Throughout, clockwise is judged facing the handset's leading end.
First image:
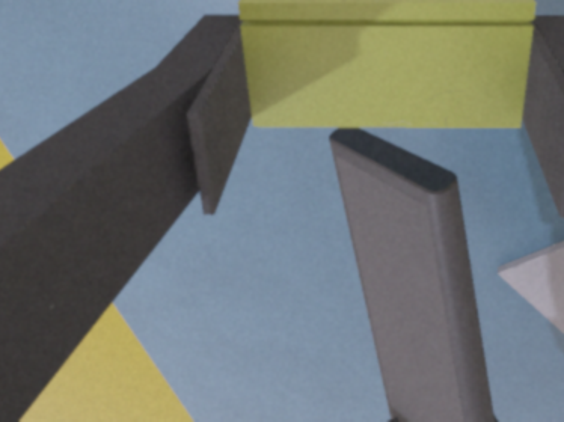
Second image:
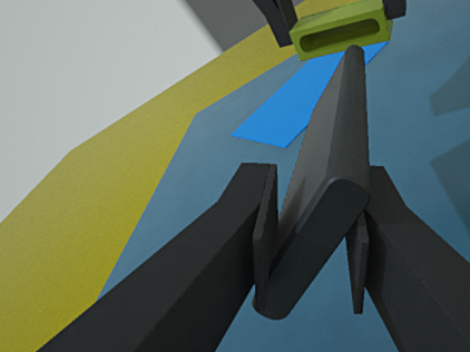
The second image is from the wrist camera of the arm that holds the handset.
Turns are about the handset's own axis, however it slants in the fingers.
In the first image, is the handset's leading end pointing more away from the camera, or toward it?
Toward
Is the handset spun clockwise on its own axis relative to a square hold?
No
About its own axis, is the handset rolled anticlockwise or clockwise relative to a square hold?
Anticlockwise
